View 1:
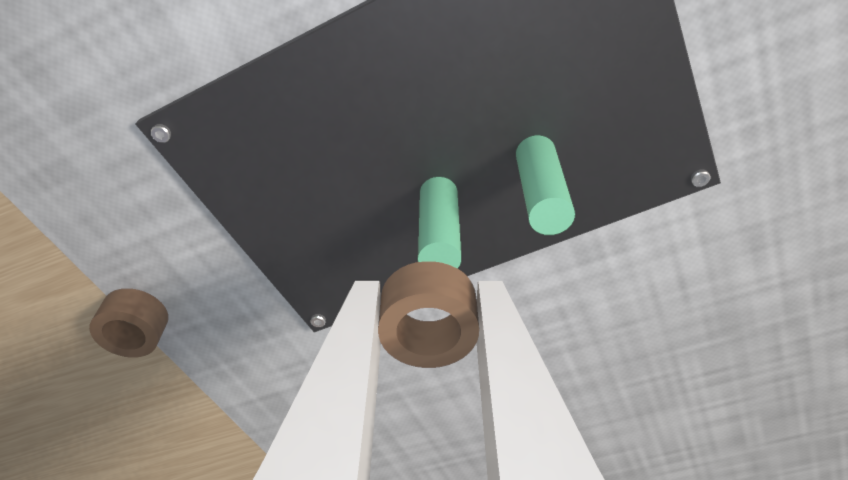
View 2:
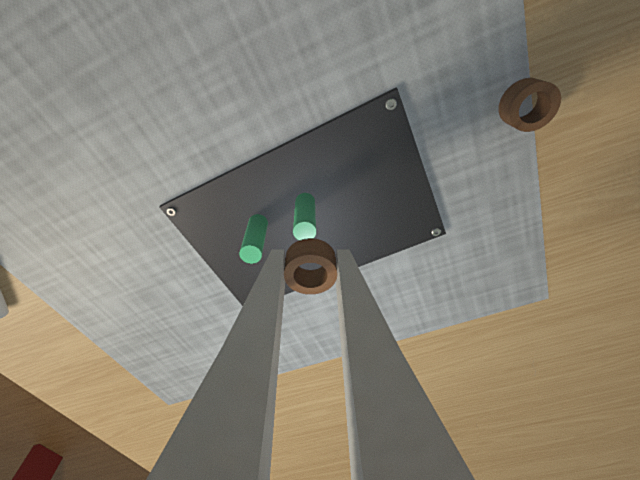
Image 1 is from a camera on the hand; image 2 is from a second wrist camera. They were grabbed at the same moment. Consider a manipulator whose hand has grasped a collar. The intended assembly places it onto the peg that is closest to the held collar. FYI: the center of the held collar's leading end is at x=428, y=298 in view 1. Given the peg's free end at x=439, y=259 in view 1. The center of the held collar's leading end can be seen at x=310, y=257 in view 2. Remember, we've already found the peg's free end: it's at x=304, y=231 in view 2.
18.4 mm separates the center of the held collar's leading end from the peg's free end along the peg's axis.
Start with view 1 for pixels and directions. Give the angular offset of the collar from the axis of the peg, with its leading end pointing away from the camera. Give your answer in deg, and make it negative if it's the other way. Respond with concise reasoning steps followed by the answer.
If it were straight, the collar would be seen about 43° from end-on
It's seen about 40° from end-on
Its back end leans 43 - 40 = 3° nearer to the camera, so its leading end points further from the camera
Answer: 3
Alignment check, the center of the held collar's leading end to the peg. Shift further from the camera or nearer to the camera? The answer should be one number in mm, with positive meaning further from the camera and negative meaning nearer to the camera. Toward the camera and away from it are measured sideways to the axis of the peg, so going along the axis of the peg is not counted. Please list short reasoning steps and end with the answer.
View 1: leading end at x=428, y=298, peg at x=439, y=259
View 2: leading end at x=310, y=257, peg at x=304, y=231
Let g be the gap along the axis, d the offset away from view 1's camera, and s the offset to the right in view 1
s ≈ -2.9 mm
In view 1 it looks 9.7 mm out along the axis: 0.63 g + 0.77 d + 0.01 s = 9.7
In view 2 it looks 12.1 mm out along the axis: 0.54 g - 0.84 d + 0.03 s = 12.1
Solving: g = 18.6 mm, d = -2.6 mm
Answer: 2.6
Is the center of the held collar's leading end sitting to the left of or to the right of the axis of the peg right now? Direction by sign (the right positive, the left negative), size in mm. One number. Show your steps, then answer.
Leading end at x=428, y=298, peg at x=439, y=259
Gap along the axis ≈ 18.4 mm
Pushed straight on, it lands at x=428, y=252
Its miss has a component of 10.7 px to the left
Scale that way ≈ 3.68 px/mm
Offset = 10.7 / 3.68 = 2.9 mm
Answer: -2.9
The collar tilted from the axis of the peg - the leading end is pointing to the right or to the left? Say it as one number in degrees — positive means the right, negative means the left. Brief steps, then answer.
Leading end at x=428, y=298
10 mm back along its center line: x=428, y=326
If it were straight, that would be at x=428, y=327
The difference has a component of 0.2 px to the right
At about 4.25 px/mm, that's 0.2 / 4.25 = 0.0 mm
Its back end leans asin(0.0 / 10) = 0° that way
Answer: 0
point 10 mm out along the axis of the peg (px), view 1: x=440, y=283
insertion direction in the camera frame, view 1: [0.00, -0.61, 0.79]
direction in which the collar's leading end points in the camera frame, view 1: [0.00, -0.58, 0.82]
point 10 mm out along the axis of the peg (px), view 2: x=304, y=243
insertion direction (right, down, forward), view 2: [0.00, -0.54, 0.84]
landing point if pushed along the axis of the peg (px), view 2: x=310, y=235
